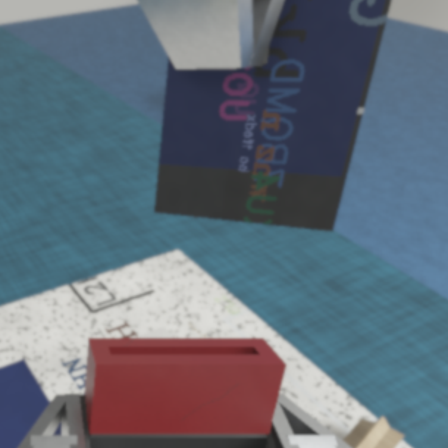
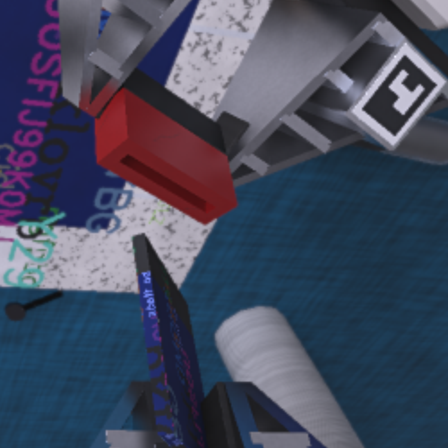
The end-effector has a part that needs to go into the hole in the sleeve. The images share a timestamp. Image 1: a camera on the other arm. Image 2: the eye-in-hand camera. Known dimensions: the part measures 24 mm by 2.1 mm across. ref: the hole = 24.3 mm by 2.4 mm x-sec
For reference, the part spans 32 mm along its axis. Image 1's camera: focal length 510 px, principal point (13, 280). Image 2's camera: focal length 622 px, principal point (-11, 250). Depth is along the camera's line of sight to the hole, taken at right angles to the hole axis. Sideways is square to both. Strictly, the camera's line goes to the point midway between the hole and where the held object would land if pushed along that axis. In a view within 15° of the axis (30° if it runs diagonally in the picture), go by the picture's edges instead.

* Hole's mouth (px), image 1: (183, 350)
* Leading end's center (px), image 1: (238, 219)
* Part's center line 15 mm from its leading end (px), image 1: (255, 113)
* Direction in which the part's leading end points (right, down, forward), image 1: [0.03, 0.90, 0.43]
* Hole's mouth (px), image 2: (169, 185)
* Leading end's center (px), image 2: (161, 271)
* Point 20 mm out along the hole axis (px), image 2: (180, 270)
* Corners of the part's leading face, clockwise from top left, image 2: (131, 235), (144, 231), (187, 302), (175, 305)
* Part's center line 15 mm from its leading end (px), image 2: (174, 351)
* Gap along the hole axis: 22 mm
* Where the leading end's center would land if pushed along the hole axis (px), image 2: (150, 174)
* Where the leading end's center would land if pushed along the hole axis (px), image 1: (213, 350)
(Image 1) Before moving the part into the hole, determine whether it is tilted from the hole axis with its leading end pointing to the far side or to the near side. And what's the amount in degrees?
2° to the far side
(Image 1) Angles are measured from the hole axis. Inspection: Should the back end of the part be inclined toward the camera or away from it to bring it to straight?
The back end should be inclined 2° away from the camera.
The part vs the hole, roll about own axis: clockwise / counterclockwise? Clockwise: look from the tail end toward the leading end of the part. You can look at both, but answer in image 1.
Clockwise
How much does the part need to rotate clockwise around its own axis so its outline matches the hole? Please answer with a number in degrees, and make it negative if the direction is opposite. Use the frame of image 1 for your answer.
-26
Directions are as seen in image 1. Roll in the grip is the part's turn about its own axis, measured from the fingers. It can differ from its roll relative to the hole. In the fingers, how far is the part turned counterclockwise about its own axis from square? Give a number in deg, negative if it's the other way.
29
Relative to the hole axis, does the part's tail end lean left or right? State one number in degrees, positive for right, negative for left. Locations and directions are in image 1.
-1
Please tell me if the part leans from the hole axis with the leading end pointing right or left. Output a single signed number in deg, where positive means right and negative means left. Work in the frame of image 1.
1
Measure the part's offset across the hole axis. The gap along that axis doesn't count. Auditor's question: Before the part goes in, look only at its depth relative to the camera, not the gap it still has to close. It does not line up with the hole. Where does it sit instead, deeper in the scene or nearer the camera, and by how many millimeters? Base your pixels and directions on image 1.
Deeper in the scene, 2 mm
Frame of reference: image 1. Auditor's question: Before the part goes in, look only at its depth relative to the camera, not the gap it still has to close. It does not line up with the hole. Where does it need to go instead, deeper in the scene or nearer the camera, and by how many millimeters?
Nearer the camera, 2 mm
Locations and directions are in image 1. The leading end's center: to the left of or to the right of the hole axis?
Right
